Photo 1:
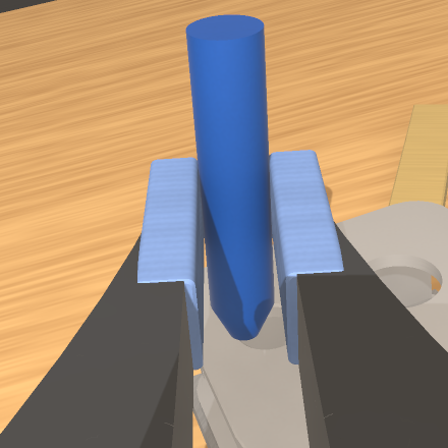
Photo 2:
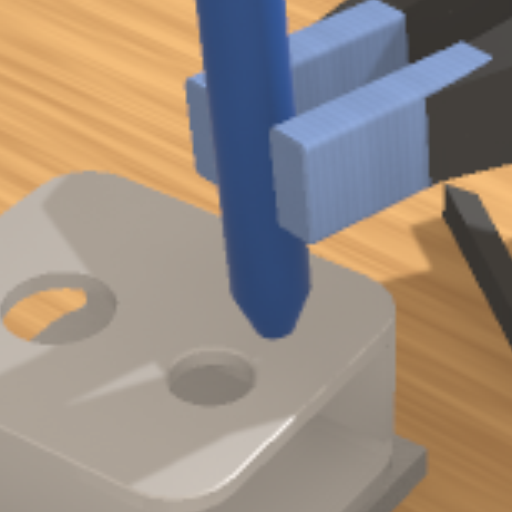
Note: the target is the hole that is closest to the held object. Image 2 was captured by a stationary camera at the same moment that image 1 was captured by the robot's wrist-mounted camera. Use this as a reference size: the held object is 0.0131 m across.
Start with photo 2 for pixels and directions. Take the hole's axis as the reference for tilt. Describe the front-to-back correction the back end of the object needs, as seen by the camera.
Leaning toward the camera
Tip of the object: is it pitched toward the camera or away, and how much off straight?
Toward, 4°
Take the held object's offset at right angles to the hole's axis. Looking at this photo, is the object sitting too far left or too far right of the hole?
It's sitting too far right.
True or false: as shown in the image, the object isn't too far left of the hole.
True
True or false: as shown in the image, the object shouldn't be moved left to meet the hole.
False
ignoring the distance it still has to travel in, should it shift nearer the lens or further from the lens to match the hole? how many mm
nearer the lens, 2 mm
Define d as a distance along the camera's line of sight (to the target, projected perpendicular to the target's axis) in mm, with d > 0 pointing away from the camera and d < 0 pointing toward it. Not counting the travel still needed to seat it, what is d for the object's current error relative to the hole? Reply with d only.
2
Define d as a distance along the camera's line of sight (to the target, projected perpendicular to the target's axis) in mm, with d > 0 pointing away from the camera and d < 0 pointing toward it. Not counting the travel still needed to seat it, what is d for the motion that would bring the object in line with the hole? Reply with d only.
-2
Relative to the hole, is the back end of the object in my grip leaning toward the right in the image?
No
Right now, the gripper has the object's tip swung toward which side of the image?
Right
